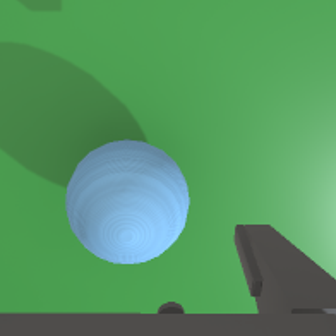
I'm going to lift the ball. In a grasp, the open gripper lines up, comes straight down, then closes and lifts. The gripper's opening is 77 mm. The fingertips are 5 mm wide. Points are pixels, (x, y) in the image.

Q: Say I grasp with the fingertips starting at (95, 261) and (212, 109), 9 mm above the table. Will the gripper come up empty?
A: No.
